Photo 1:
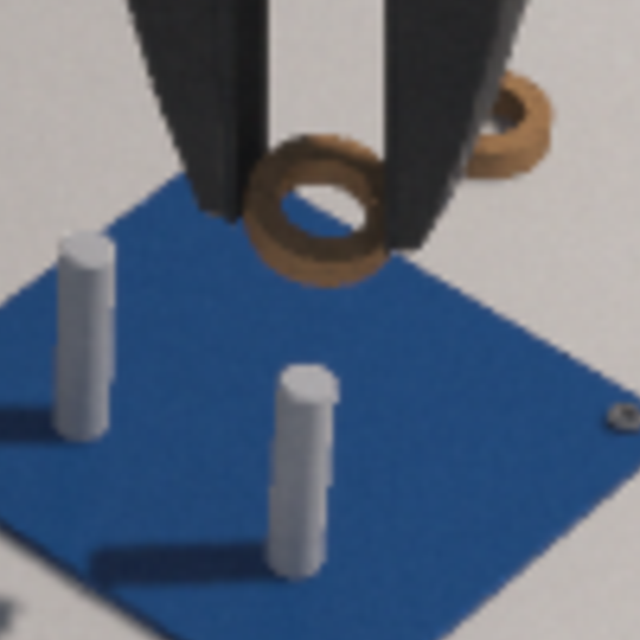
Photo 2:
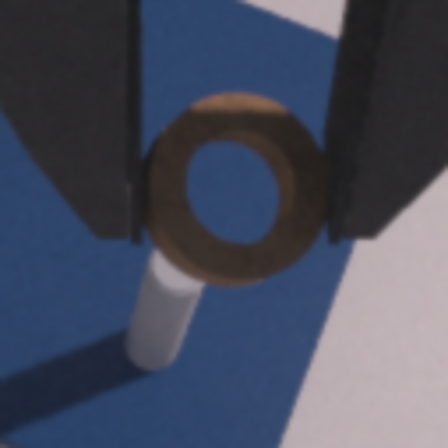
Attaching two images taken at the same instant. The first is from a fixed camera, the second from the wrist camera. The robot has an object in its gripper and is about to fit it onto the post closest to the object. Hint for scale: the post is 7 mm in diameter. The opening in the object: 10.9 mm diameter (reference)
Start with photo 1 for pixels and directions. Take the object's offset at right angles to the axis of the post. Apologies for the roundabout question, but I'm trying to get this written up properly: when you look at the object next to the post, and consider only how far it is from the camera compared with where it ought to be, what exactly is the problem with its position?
It's too close to the camera
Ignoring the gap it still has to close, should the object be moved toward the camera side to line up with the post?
No
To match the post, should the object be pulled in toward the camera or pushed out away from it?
Pushed out
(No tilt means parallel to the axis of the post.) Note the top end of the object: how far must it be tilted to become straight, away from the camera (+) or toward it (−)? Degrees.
13.9°
